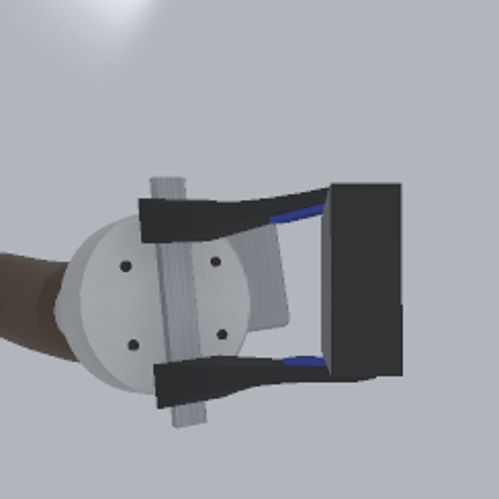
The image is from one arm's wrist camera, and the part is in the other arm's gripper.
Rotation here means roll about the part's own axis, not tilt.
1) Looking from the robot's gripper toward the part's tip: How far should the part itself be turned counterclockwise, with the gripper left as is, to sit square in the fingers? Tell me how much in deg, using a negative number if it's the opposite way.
-5
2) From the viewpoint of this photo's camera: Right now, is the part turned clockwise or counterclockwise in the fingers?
Clockwise
